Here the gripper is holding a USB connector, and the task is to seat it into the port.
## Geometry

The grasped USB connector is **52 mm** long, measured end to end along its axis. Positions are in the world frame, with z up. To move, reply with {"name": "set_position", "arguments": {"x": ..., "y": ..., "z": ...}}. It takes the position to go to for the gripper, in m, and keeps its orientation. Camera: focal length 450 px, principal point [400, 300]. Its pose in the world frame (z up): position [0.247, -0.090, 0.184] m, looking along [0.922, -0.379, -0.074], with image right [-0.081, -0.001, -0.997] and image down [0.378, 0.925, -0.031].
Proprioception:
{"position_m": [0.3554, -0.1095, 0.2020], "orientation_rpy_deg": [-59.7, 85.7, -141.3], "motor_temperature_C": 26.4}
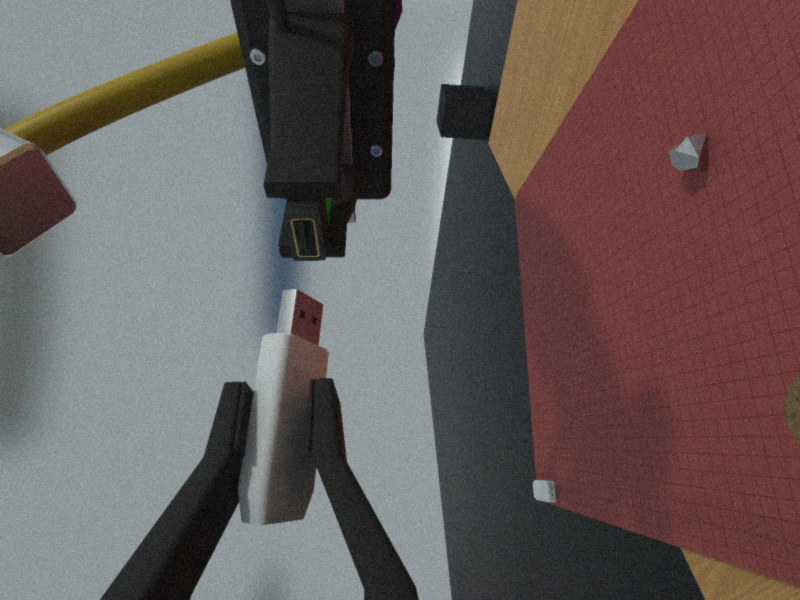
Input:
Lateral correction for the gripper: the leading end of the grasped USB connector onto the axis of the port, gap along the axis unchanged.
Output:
{"name": "set_position", "arguments": {"x": 0.3478, "y": -0.1118, "z": 0.2020}}
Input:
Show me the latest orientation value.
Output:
[-59.7, 85.7, -141.3]
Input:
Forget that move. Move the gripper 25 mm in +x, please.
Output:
{"name": "set_position", "arguments": {"x": 0.3804, "y": -0.1095, "z": 0.2020}}
